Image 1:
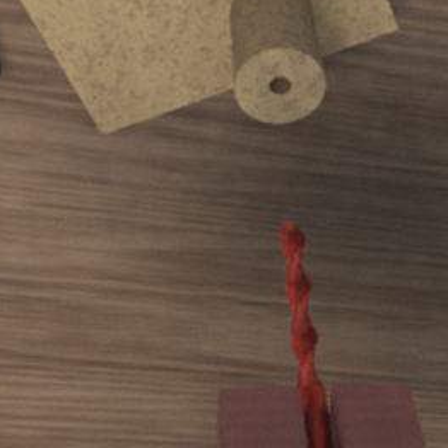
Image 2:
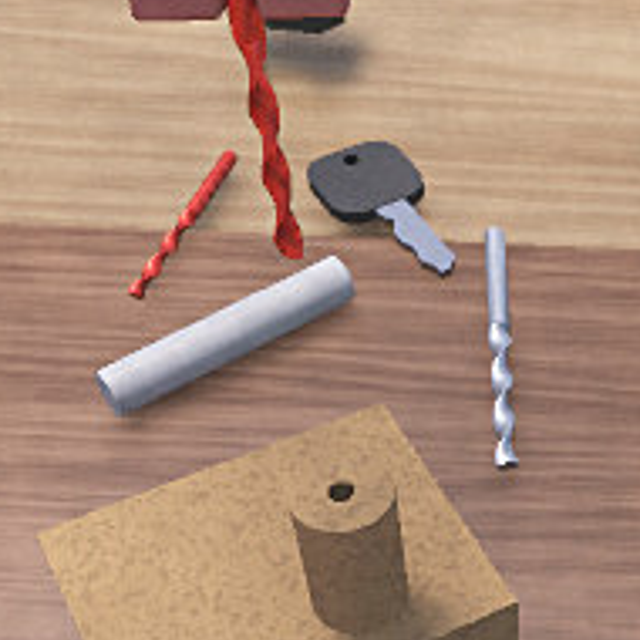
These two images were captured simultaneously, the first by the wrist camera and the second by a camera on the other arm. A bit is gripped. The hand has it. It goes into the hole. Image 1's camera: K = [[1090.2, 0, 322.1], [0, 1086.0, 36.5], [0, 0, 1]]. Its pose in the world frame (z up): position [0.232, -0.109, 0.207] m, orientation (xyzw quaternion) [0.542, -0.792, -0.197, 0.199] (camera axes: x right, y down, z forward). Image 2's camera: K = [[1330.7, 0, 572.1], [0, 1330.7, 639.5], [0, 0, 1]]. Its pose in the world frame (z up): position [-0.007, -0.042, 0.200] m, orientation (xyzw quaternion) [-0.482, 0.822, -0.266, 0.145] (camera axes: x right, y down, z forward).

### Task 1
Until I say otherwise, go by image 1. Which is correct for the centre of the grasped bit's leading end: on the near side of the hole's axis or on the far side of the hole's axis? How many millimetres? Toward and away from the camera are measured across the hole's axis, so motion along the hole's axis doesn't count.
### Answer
near side, 3.6 mm

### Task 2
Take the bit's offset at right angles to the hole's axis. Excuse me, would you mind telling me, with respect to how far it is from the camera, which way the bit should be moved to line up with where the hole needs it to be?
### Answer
Farther from the camera

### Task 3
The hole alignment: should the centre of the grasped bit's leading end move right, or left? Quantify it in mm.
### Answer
right, 0.7 mm

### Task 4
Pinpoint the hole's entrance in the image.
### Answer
[280, 86]

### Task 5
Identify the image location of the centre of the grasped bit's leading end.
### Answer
[292, 229]

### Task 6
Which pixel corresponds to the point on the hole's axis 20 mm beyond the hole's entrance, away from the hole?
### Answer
[288, 156]

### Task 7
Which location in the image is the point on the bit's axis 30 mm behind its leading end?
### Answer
[311, 397]

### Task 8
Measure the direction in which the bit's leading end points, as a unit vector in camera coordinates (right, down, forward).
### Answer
[-0.10, -0.53, 0.84]

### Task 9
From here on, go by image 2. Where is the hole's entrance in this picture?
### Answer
[341, 490]

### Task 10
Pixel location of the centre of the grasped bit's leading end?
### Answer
[290, 253]

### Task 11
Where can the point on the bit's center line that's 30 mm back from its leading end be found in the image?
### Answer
[247, 29]

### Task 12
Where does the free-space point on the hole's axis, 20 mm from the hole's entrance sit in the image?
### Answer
[323, 394]

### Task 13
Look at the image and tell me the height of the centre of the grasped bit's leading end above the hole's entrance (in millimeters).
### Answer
41.4 mm

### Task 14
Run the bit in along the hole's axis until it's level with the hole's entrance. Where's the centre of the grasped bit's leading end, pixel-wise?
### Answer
[332, 474]

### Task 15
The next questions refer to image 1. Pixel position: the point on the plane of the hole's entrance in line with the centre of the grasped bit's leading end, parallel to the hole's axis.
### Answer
[274, 70]
